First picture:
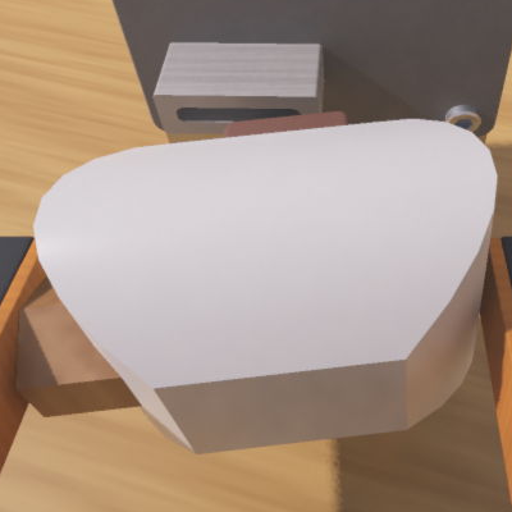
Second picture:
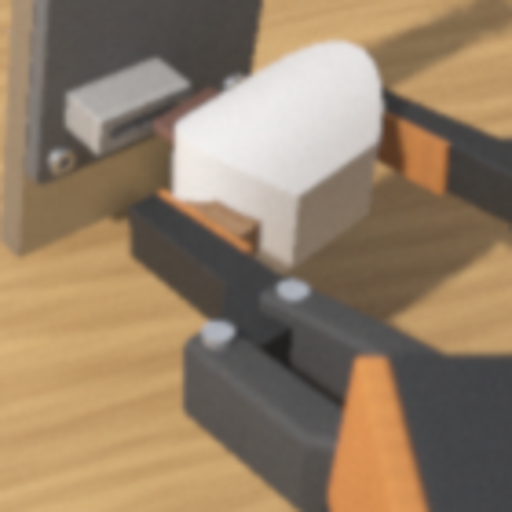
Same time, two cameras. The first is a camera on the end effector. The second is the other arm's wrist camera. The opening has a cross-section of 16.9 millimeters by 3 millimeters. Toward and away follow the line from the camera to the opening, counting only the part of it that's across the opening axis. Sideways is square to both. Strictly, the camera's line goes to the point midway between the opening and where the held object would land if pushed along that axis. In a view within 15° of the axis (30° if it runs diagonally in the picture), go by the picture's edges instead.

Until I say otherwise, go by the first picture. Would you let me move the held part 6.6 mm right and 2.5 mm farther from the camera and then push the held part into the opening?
No. That move goes the wrong way. Tilt the held part's back end 5.6° left and 3.5° farther from the camera, pivoting on its tip. Twist it 3.0° clockwise, as seen from its back end. Move the held part 6.6 mm left and 2.5 mm farther from the camera. Then push it straight in.
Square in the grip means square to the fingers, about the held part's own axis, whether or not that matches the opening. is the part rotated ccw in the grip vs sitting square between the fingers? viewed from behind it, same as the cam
yes
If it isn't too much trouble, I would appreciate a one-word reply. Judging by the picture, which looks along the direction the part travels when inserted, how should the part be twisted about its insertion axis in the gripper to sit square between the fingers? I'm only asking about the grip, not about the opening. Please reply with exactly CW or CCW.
CW
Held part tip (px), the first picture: (287, 123)
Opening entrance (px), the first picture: (238, 115)
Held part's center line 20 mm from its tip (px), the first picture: (289, 257)
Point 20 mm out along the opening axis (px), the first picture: (213, 248)
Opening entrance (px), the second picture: (145, 119)
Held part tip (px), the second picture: (182, 109)
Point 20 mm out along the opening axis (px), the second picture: (216, 179)
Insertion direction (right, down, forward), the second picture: [-0.56, -0.46, 0.69]
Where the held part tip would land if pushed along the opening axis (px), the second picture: (174, 103)
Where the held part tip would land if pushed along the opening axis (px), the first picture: (289, 110)
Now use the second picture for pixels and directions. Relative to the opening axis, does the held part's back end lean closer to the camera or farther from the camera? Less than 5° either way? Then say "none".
none
